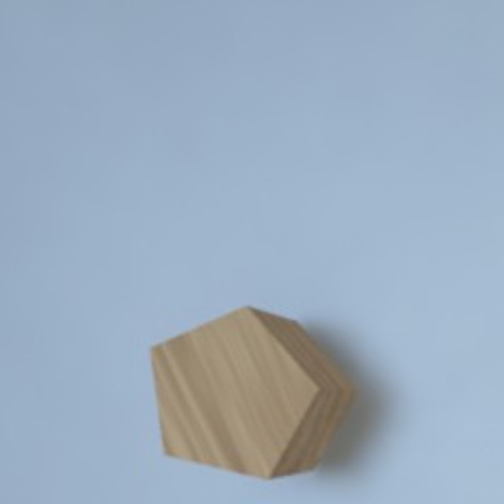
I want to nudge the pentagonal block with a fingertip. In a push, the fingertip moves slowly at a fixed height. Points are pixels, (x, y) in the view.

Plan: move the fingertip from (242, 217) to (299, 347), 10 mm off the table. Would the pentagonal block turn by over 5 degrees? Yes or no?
Yes
